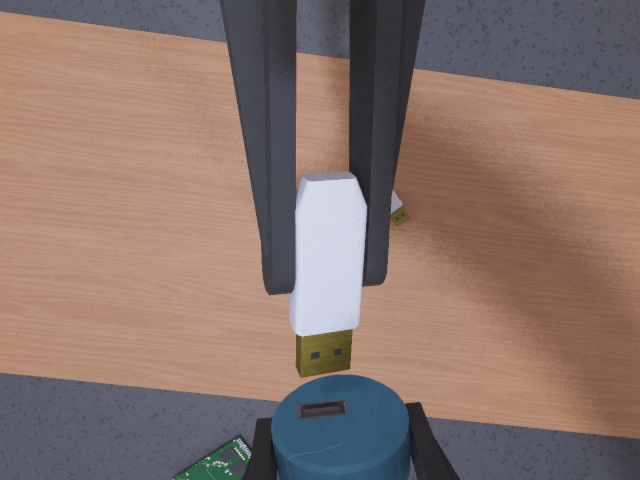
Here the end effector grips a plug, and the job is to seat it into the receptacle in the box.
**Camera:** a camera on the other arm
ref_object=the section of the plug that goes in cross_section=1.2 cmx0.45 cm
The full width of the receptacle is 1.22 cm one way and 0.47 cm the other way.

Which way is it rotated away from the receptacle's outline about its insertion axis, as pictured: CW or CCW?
CCW
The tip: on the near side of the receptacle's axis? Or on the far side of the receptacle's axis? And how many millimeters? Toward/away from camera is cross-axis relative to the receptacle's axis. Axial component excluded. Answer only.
Near side, 10 mm
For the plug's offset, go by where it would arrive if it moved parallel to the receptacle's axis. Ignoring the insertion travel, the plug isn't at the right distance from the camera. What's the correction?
Move it farther from the camera.
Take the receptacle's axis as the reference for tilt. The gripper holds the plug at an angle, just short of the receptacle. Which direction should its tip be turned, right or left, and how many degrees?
Right, 7 degrees
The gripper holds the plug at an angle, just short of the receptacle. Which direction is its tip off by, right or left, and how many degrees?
Left, 7 degrees
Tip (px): (322, 368)
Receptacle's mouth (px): (322, 409)
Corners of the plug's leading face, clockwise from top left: (295, 366), (344, 358), (350, 370), (300, 378)
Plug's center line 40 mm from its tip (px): (328, 205)
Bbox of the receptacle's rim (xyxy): [299, 400, 345, 418]
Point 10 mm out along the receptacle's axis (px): (318, 378)
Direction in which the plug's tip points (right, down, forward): [-0.03, 0.92, 0.40]
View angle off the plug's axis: 53°
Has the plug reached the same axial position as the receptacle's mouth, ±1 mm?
No
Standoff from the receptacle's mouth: 21 mm
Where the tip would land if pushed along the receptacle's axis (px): (330, 437)
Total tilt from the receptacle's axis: 7°
